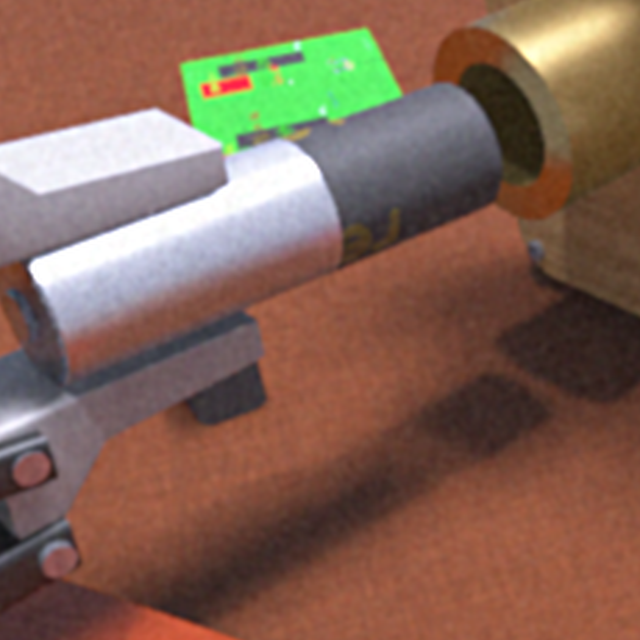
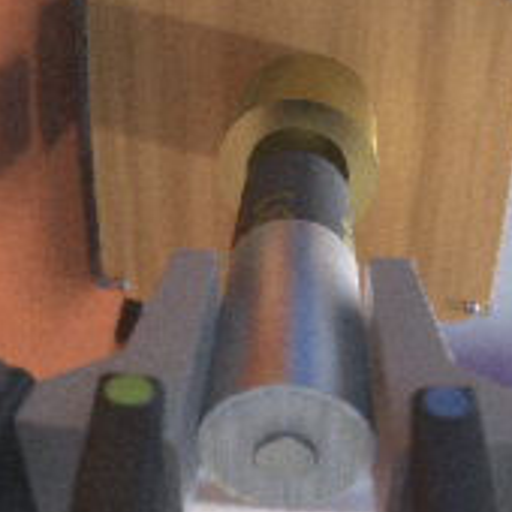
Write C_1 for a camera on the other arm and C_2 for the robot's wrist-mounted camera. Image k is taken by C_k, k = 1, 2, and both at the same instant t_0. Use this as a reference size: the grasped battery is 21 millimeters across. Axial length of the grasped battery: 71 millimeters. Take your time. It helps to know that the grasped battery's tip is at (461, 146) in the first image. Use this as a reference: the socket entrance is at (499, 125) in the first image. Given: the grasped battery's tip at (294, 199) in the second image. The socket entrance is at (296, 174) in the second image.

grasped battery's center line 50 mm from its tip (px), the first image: (169, 258)
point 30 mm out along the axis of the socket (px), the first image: (349, 197)
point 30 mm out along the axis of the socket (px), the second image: (284, 251)
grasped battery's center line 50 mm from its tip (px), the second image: (289, 352)
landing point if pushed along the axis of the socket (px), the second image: (297, 179)
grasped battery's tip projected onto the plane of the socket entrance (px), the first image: (503, 125)

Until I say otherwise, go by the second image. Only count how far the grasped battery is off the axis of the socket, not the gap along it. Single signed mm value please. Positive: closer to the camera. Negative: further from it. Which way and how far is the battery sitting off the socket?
-1.0

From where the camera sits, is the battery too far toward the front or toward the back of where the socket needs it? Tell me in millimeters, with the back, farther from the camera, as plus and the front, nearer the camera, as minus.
+1.0 mm

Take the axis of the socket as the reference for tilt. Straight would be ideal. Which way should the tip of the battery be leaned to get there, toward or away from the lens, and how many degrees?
Toward the lens, 3°

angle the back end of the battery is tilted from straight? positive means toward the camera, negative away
+3°

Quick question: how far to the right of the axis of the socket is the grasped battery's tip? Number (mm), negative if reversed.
0.3
